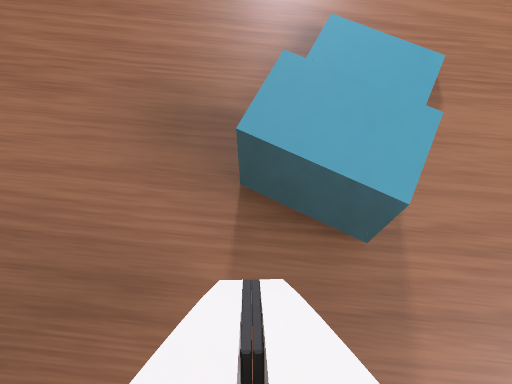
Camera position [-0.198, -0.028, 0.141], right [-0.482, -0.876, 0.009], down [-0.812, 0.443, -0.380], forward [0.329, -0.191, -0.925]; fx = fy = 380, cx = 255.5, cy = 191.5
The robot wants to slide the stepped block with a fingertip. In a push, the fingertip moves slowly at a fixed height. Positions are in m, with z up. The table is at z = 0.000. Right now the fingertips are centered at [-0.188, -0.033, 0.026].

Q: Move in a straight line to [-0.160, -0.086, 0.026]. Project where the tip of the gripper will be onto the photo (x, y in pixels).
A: [349, 154]

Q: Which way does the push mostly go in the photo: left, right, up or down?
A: up

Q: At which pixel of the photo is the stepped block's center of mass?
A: [338, 132]

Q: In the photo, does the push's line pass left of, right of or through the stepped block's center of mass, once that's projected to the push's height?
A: Right of it

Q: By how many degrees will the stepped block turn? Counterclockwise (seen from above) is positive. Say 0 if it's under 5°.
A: 17

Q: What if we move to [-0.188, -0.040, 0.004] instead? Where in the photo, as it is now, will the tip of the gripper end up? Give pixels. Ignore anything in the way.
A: [270, 302]
